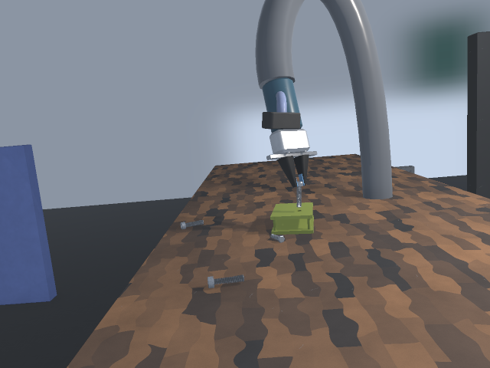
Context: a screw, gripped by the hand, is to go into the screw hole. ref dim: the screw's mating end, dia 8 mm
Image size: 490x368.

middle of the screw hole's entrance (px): x=298, y=210
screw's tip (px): x=299, y=206
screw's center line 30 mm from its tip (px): x=299, y=187
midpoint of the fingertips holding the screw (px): x=299, y=186
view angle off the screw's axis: 78°
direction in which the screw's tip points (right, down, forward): [0.02, 0.99, 0.16]
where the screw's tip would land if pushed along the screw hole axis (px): x=299, y=211
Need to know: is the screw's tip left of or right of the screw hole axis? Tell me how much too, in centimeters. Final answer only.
right, 0.06 cm
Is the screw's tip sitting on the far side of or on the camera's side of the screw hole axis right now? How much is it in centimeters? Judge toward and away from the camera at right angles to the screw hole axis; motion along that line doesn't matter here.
Can't tell exactly from this view: probably between 1.20 cm to the camera's side and 1.60 cm to the far side. A closer look or another angle would help.
